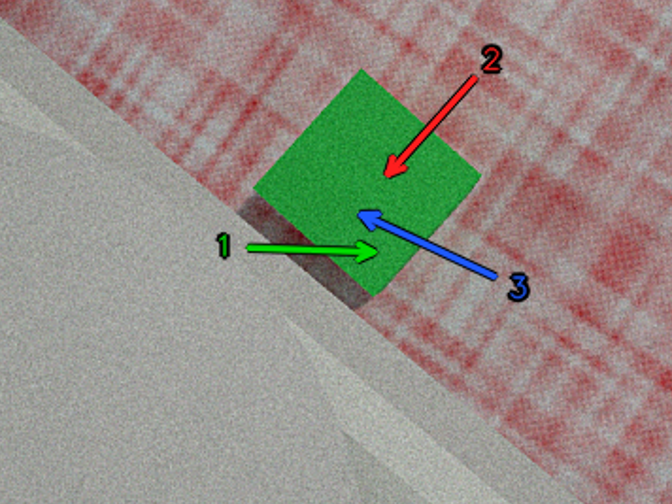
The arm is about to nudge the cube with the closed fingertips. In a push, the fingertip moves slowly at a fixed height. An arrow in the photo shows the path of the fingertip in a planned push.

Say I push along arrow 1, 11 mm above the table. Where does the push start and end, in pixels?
From (249, 247) to (373, 252)

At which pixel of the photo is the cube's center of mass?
(372, 190)

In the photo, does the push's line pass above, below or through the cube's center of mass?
Below it

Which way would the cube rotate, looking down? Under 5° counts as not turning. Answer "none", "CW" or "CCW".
CCW
